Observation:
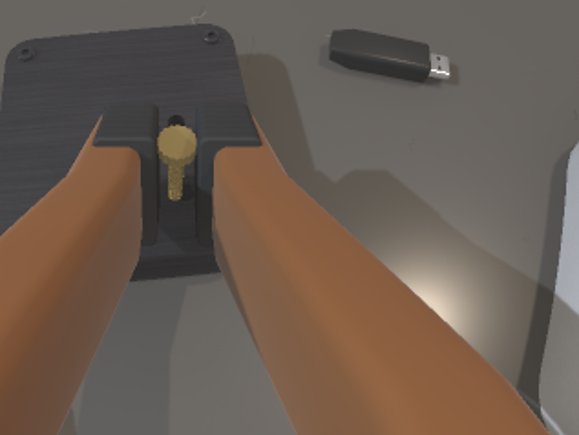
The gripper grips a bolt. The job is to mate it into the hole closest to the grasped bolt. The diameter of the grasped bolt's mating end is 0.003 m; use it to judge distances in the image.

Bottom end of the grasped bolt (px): (174, 194)

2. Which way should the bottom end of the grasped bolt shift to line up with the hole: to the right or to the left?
Right

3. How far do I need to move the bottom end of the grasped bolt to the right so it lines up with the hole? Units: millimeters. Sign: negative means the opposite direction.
2.3

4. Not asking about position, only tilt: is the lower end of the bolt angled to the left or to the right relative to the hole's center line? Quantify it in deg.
Left, 2°
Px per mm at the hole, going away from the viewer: 4.2
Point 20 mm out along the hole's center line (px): (186, 141)
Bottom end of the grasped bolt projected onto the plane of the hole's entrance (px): (174, 197)
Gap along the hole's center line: 1.6 mm
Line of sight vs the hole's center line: 27°
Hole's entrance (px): (185, 192)
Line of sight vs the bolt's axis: 27°
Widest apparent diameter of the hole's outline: 20 px
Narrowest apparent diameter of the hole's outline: 17 px
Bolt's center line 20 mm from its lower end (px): (177, 142)
